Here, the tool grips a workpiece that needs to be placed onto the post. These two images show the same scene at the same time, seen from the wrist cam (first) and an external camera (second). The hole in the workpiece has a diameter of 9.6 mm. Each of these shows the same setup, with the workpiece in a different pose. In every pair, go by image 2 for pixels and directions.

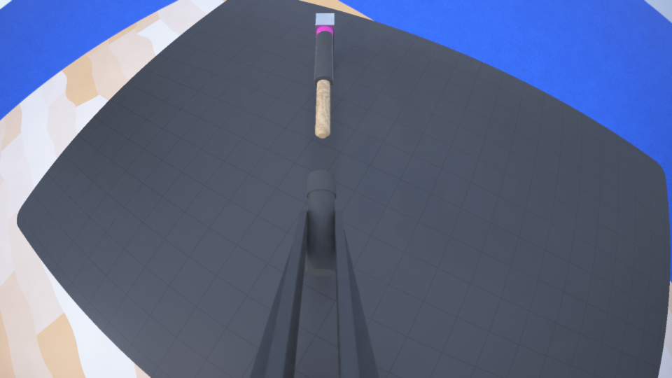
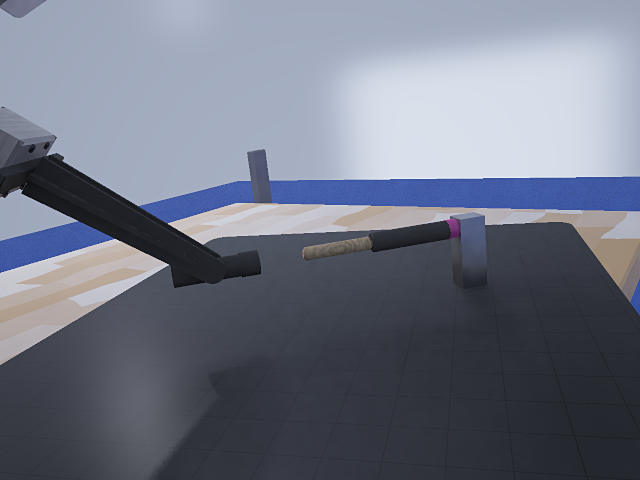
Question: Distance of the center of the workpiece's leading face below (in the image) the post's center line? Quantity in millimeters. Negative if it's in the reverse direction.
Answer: 0.0
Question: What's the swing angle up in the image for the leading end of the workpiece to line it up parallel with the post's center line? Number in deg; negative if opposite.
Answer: 0
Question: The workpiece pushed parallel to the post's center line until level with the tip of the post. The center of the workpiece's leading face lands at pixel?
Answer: [303, 254]

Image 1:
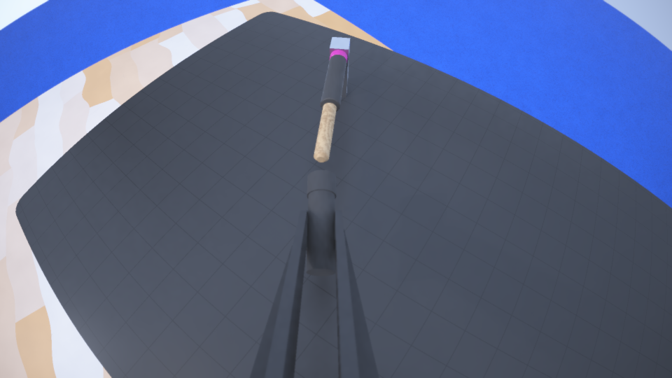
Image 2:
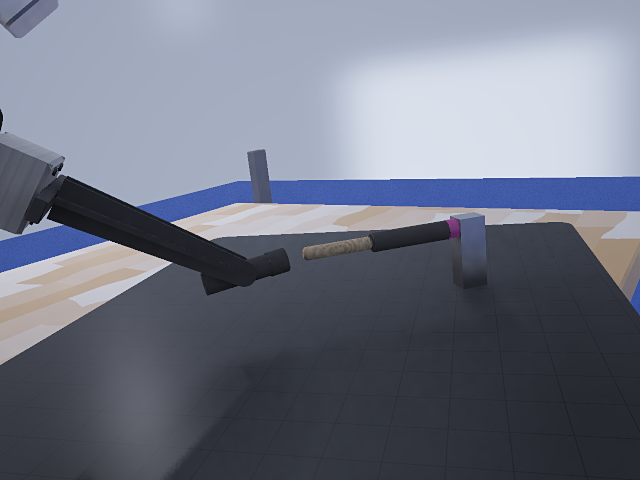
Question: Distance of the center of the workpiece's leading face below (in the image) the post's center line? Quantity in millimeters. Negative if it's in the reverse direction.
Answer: 1.3
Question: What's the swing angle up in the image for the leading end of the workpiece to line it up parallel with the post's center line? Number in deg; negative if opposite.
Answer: -7
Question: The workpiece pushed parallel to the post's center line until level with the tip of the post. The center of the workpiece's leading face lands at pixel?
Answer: [303, 256]

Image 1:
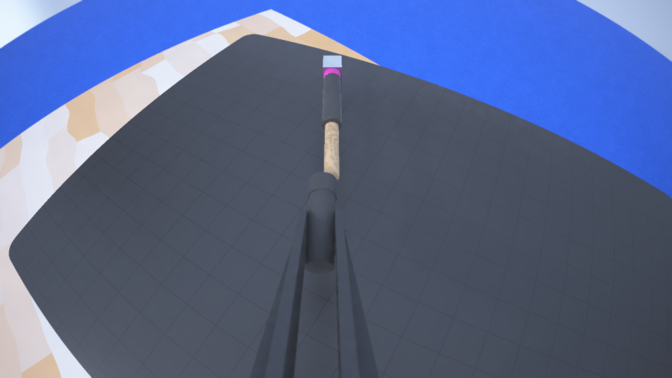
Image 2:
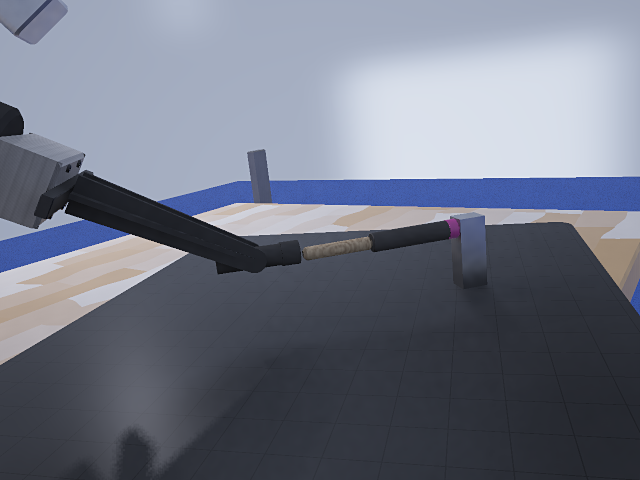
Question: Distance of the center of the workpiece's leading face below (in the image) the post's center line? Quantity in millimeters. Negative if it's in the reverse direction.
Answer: -2.3
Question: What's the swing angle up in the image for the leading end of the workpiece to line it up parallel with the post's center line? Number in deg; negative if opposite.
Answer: 1
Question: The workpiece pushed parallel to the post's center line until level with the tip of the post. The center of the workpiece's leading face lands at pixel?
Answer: [301, 251]

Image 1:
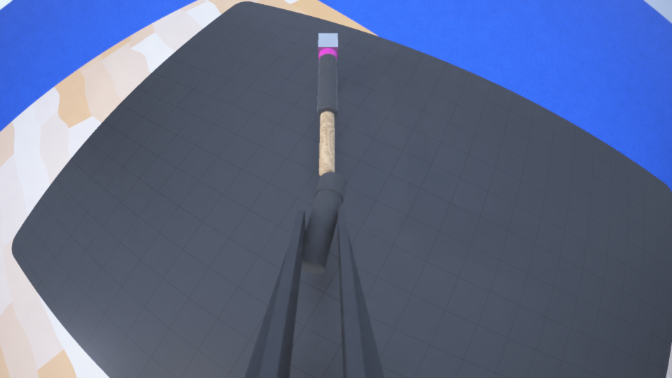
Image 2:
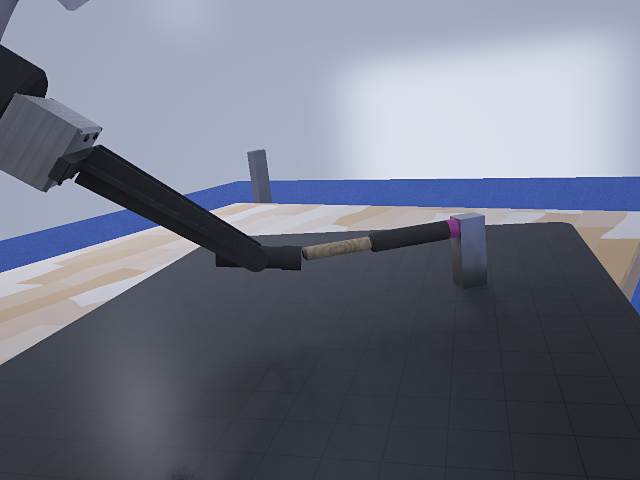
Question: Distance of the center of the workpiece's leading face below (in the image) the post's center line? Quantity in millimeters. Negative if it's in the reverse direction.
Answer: 2.3
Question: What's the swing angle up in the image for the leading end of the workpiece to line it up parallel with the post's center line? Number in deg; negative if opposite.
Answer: 11
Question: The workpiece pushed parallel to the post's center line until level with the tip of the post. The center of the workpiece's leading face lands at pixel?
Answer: [304, 257]

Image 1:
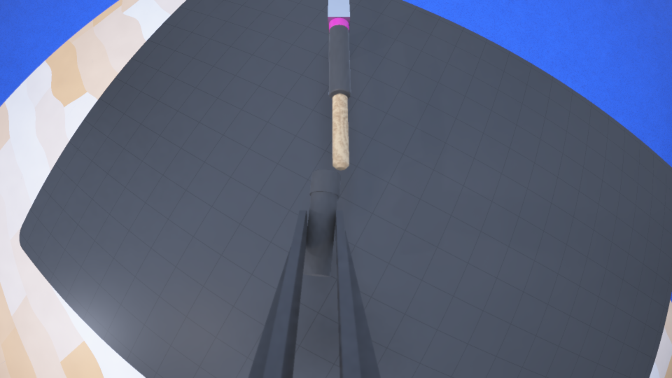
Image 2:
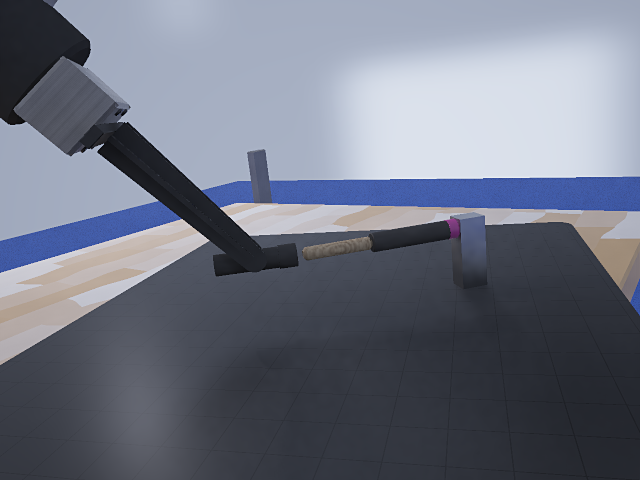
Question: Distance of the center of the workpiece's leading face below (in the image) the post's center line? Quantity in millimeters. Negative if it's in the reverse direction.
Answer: -0.6
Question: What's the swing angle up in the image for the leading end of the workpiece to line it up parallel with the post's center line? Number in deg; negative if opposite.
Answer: 2
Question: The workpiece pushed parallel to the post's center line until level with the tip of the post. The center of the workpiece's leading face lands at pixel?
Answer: [300, 253]
